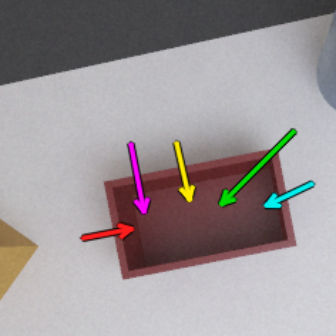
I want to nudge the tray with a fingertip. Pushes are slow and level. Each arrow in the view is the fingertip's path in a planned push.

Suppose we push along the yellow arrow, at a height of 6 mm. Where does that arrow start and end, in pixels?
From (176, 143) to (189, 199)

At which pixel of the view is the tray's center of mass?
(205, 216)

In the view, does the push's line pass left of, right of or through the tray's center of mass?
Left of it

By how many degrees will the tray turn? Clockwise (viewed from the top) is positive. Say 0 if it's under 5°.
-15
